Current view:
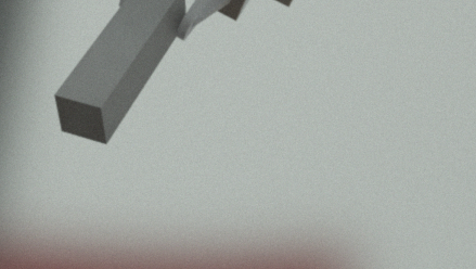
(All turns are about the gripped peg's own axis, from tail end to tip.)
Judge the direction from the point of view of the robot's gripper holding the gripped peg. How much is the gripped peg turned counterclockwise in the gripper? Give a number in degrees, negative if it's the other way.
-19

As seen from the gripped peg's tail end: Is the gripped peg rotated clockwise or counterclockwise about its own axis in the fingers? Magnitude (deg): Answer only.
Clockwise, 19 degrees

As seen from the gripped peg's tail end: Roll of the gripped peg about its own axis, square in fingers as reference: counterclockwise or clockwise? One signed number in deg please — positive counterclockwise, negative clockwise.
-19
